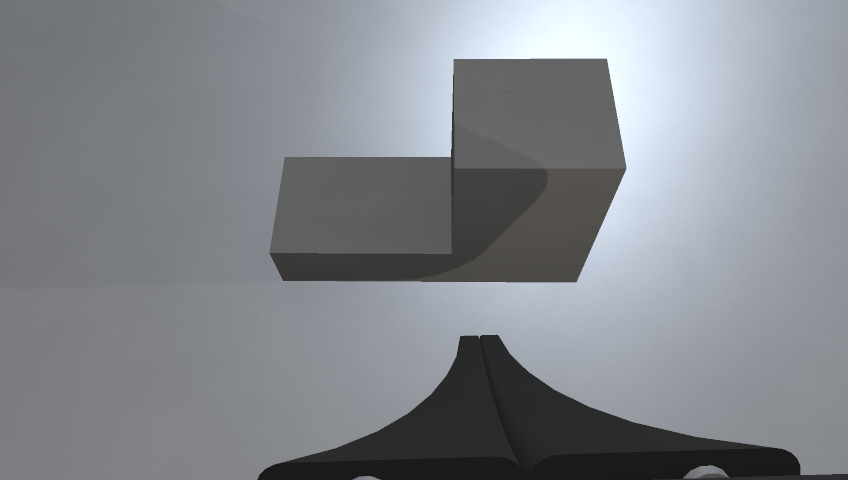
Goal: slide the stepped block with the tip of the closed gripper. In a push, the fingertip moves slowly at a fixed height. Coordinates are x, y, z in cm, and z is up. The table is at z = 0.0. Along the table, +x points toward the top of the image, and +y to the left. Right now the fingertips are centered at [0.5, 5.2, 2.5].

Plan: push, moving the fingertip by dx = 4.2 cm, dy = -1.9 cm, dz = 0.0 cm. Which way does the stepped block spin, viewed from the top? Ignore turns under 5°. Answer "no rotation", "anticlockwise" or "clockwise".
anticlockwise
